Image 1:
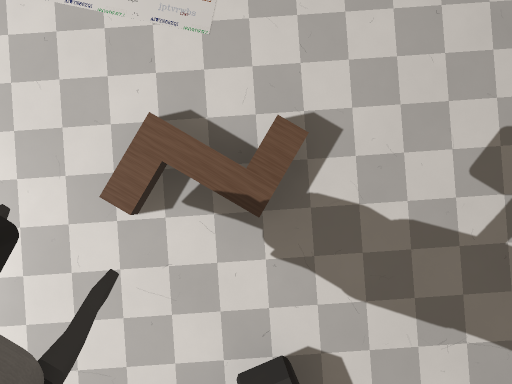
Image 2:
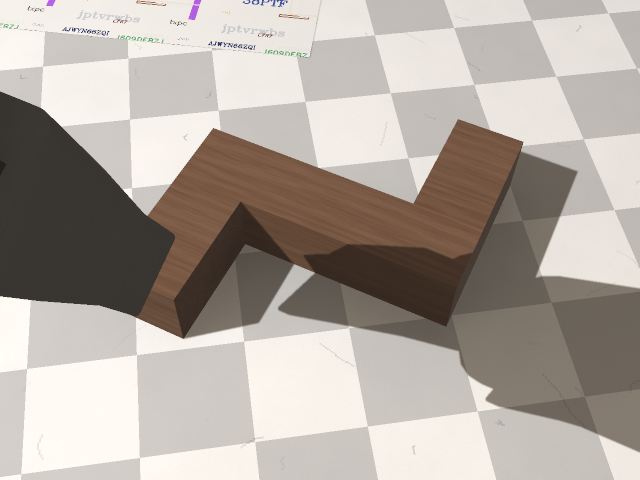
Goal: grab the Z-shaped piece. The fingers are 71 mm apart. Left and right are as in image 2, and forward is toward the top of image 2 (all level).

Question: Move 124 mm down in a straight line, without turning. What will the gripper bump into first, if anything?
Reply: The table
